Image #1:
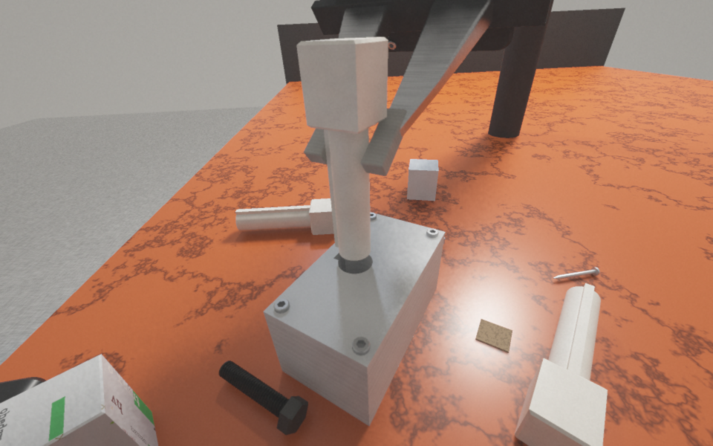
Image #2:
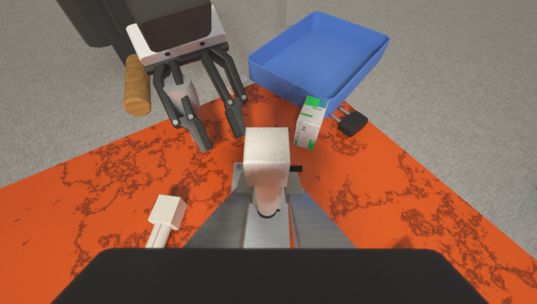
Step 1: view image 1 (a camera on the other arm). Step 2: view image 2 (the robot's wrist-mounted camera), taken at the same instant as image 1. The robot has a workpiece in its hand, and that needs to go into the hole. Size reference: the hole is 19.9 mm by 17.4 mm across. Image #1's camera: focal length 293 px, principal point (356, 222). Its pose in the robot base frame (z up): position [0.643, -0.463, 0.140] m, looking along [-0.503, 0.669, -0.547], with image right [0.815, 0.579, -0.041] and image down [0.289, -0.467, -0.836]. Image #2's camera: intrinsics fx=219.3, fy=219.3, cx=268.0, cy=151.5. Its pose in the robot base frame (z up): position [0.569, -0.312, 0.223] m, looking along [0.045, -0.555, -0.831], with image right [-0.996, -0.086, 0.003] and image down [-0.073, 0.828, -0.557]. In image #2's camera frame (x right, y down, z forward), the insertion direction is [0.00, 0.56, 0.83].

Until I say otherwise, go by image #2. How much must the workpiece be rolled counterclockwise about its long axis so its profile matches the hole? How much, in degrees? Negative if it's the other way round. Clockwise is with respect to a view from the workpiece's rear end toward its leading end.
0.0
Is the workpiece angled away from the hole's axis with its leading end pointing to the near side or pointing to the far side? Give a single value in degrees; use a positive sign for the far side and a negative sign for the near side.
0.1
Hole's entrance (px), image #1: (355, 261)
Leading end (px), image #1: (354, 250)
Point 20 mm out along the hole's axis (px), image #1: (353, 228)
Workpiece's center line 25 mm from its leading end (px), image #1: (352, 205)
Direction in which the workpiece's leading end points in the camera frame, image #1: [0.04, 0.84, 0.55]
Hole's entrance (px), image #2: (266, 208)
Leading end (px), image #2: (267, 206)
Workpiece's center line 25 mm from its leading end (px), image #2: (267, 194)
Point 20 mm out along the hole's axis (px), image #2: (266, 199)
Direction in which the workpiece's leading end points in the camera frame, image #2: [0.00, 0.56, 0.83]
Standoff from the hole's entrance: 6.5 mm
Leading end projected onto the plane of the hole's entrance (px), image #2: (267, 209)
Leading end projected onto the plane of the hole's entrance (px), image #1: (355, 260)
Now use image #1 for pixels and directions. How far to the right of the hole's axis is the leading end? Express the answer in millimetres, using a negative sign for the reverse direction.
0.1
